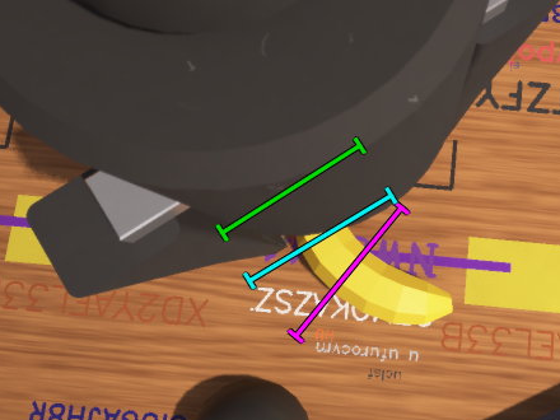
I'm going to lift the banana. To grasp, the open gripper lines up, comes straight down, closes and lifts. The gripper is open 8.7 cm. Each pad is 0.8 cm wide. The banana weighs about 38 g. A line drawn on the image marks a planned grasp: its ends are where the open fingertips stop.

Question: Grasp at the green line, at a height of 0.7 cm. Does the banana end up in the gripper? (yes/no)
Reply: no
